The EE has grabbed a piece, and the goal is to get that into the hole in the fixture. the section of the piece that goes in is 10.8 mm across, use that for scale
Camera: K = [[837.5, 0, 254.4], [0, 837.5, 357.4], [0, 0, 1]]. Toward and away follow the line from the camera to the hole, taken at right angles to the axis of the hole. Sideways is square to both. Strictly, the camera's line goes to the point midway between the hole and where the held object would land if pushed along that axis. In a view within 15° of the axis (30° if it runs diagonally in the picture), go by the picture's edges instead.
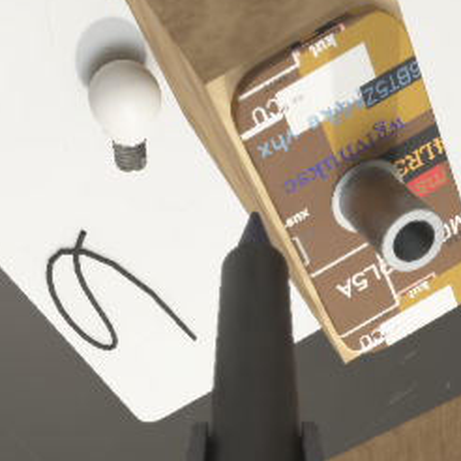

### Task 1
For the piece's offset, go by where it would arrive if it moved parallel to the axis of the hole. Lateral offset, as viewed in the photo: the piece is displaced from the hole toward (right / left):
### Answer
Left

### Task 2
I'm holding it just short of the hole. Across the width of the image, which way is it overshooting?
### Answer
To the left.

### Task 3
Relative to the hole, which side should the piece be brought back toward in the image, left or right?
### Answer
Right

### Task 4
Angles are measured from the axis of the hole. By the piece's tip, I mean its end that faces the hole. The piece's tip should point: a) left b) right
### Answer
a

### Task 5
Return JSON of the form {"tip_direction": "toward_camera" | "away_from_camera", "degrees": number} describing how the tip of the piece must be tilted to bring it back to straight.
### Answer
{"tip_direction": "toward_camera", "degrees": 13}

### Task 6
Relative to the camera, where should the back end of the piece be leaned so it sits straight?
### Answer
Away from the camera

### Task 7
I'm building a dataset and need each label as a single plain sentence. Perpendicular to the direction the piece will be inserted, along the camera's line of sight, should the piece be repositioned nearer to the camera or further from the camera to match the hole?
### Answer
It should be repositioned further from the camera.

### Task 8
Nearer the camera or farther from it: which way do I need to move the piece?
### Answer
Farther from it.

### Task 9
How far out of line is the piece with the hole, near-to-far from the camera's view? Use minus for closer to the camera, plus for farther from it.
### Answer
-37.4 mm
